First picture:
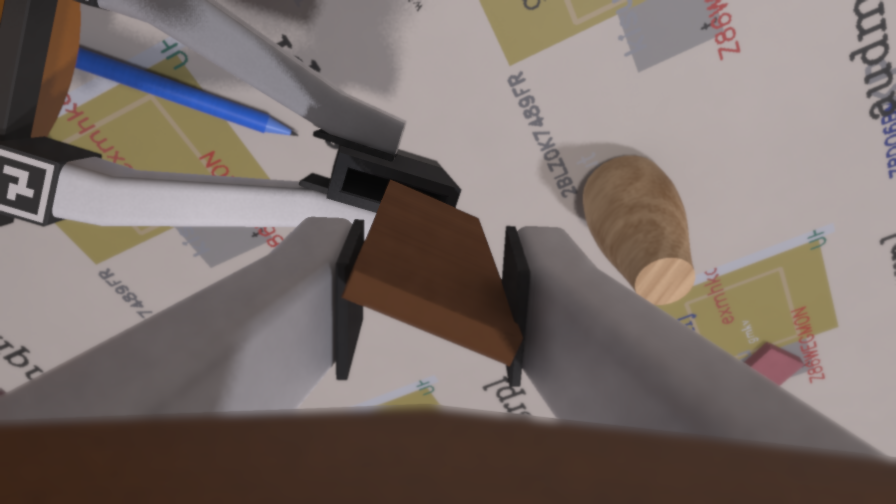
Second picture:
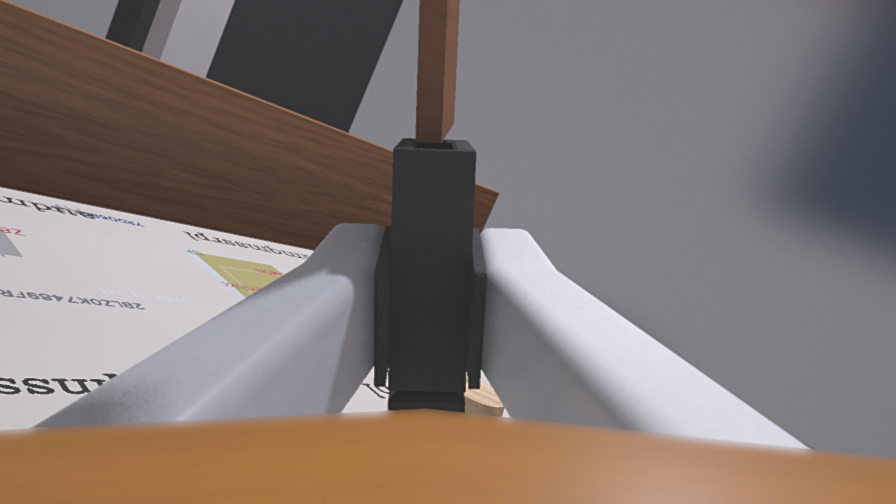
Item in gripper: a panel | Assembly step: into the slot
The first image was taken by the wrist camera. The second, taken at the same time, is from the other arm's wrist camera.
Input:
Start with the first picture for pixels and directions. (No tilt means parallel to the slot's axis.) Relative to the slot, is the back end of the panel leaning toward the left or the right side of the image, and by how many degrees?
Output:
Toward the left side, 6 degrees
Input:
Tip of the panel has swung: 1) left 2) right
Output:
2
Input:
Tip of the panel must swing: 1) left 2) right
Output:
1
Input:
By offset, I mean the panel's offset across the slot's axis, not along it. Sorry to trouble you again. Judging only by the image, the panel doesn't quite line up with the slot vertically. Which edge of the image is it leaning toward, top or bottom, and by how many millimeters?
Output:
Bottom, 3 mm
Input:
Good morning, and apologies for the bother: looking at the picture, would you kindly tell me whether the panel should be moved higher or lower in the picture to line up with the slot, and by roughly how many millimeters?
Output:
Higher, by 3 mm
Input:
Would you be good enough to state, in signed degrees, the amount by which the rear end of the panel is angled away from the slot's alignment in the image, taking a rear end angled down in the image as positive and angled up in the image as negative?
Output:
-2°
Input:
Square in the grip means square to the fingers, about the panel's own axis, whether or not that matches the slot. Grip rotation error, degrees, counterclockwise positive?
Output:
-21°
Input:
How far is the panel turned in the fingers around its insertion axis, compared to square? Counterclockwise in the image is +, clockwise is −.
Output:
-21°
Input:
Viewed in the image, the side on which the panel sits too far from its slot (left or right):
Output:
Right
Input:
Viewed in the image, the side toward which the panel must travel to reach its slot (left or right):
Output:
Left
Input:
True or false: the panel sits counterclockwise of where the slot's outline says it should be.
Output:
False.
